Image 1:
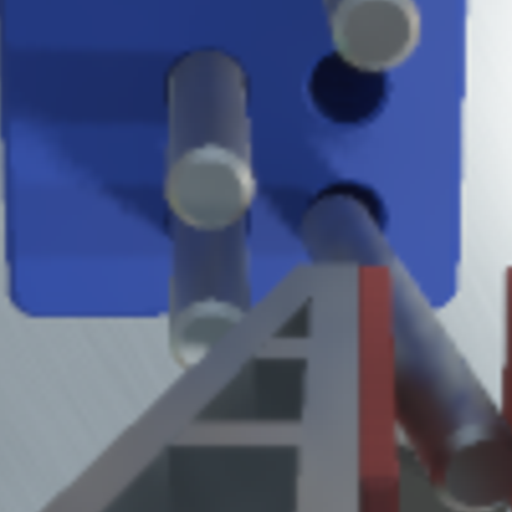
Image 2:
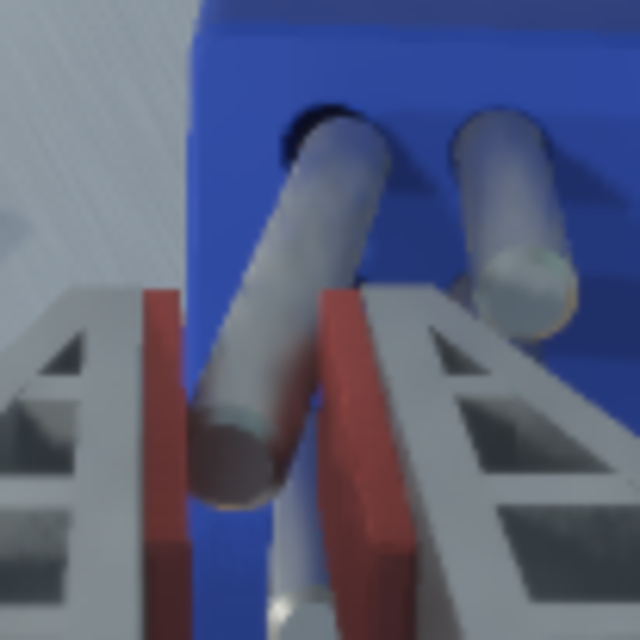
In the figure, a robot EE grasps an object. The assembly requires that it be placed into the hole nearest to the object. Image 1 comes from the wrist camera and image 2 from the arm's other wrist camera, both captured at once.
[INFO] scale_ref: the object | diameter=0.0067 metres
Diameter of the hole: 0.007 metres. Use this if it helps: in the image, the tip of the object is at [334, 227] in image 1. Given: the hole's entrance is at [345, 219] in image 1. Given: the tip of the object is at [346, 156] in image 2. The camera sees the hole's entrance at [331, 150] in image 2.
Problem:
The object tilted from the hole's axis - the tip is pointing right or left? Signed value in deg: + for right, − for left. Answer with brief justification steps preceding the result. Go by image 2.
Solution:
Tip at [346, 156]
50 mm back along its center line: [233, 449]
If it were straight, that would be at [346, 444]
The difference has a component of 113.3 px left
At about 18.08 px/mm, that's 113.3 / 18.08 = 6.3 mm
Its rear end leans asin(6.3 / 50) = 7° that way, so its tip points right
So: 7
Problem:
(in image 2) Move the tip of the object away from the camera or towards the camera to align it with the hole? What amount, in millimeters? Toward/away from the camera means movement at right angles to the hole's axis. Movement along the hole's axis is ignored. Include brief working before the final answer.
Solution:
Image 2: tip at [346, 156], hole at [331, 150]
Image 1: tip at [334, 227], hole at [345, 219]
Let g be the gap along the axis, d the offset away from image 2's camera, and s the offset to the right in image 2
s ≈ 1.2 mm
In image 2 it looks 0.4 mm out along the axis: 0.32 g + 0.95 d - 0.01 s = 0.4
In image 1 it looks 0.5 mm out along the axis: 0.34 g - 0.92 d - 0.17 s = 0.5
Solving: g = 1.7 mm, d = -0.1 mm
So: away, 0.1 mm
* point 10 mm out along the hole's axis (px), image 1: [353, 257]
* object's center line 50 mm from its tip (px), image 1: [474, 461]
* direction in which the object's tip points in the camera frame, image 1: [-0.20, -0.29, 0.94]
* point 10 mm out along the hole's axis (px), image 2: [330, 194]
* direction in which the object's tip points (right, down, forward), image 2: [0.20, -0.33, 0.92]
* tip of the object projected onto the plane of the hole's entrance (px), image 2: [346, 149]
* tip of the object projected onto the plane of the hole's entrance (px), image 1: [332, 221]
